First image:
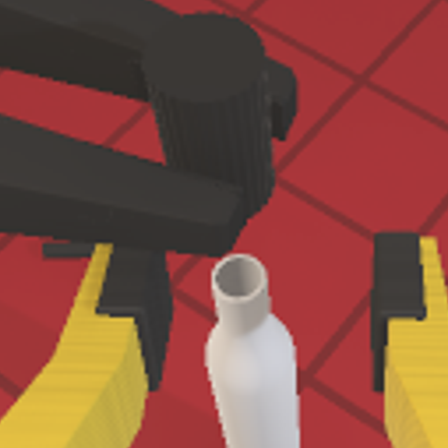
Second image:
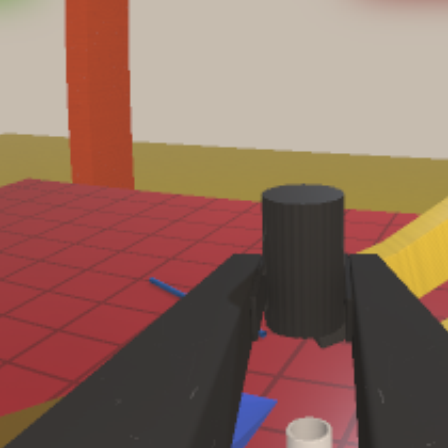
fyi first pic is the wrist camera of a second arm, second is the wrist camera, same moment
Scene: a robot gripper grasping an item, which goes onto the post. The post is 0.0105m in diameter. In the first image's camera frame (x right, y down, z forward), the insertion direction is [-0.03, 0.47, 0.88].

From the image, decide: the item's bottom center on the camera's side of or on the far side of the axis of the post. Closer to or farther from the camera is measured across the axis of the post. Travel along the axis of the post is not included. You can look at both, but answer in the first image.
Far side
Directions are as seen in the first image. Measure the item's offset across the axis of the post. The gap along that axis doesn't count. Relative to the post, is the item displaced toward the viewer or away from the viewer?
Away from the viewer
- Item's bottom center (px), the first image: (223, 182)
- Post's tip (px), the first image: (238, 277)
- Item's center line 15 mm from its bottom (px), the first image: (214, 120)
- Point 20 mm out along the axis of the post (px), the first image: (229, 216)
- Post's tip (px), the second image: (309, 429)
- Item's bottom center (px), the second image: (304, 321)
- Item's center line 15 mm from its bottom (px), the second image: (303, 255)
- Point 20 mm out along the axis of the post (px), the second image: (308, 353)
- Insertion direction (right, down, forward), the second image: [0.00, 0.99, 0.15]
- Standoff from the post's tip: 28 mm
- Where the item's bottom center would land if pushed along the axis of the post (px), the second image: (306, 430)
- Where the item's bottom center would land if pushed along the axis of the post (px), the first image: (237, 273)
